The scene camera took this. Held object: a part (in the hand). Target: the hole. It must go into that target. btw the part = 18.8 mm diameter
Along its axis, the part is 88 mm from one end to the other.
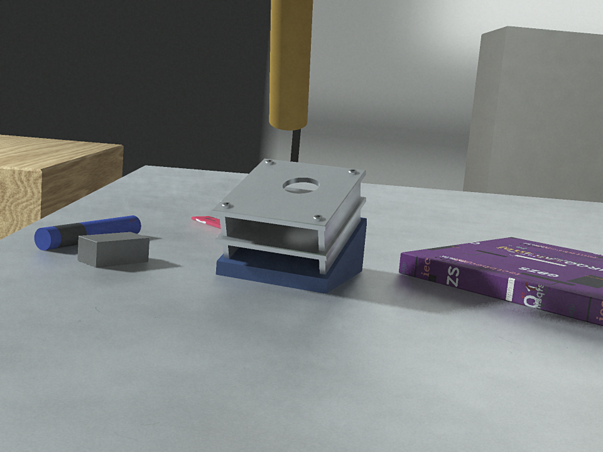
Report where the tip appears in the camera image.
[288, 121]

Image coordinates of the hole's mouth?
[301, 185]

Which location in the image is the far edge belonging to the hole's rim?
[300, 177]

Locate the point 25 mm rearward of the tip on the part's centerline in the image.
[289, 74]

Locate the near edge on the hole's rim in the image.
[301, 193]

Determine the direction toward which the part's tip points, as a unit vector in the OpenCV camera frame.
[-0.03, 0.82, 0.57]

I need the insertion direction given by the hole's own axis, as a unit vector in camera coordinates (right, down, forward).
[0.05, 0.88, 0.48]

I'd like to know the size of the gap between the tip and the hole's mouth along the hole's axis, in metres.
0.034 m

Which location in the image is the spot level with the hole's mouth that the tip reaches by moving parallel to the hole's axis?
[291, 184]

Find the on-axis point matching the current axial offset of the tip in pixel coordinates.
[298, 122]

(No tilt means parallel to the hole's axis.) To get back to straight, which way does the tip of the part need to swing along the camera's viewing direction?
Toward the camera

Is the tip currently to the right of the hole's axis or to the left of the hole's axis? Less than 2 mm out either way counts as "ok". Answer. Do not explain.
left
